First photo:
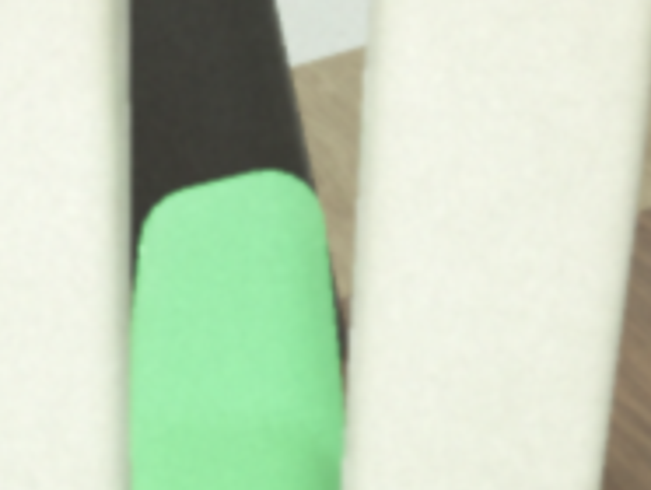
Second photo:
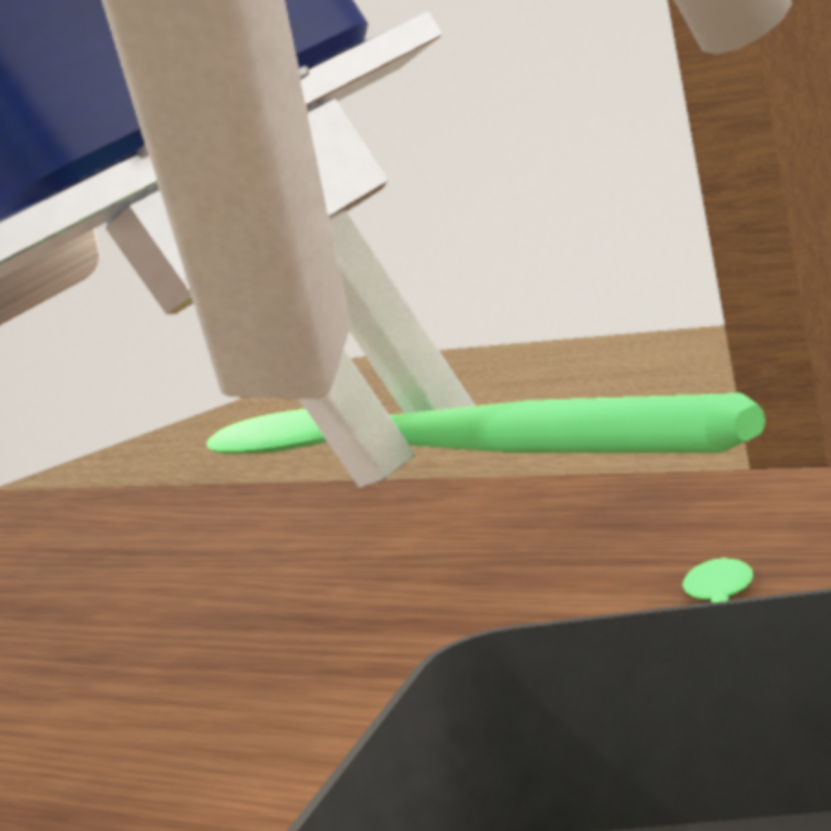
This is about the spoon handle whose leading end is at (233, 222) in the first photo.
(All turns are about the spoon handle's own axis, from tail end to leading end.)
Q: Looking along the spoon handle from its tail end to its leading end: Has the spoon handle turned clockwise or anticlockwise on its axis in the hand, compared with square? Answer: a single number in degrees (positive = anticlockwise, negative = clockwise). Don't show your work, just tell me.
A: 14.8
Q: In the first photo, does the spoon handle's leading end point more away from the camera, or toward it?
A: away
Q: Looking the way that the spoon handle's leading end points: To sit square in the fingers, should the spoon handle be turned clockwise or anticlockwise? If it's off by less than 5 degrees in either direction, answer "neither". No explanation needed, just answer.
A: clockwise
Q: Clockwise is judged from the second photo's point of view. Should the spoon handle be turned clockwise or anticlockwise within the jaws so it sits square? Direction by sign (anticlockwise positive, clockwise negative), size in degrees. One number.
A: 14.8
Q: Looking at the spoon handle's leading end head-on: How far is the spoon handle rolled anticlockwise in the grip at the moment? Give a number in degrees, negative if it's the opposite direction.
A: -14.8
